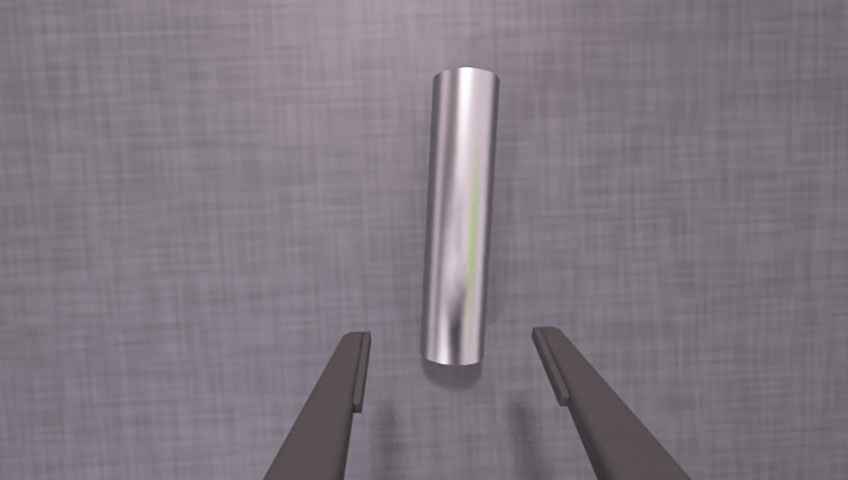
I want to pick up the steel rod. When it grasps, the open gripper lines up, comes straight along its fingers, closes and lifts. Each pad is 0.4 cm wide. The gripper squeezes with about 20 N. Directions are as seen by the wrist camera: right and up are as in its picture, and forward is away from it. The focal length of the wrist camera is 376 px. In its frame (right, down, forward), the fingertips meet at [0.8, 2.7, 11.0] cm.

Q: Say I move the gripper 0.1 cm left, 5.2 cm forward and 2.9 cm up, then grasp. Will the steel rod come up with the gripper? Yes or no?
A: Yes
